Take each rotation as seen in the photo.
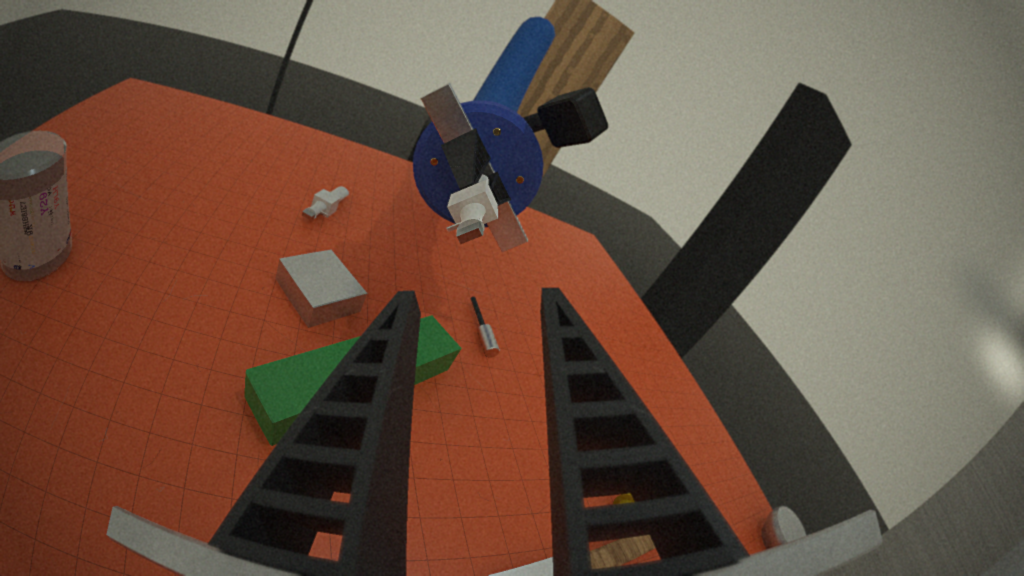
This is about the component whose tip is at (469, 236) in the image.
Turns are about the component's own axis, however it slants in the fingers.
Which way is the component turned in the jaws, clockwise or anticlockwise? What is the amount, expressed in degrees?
Clockwise, 2°
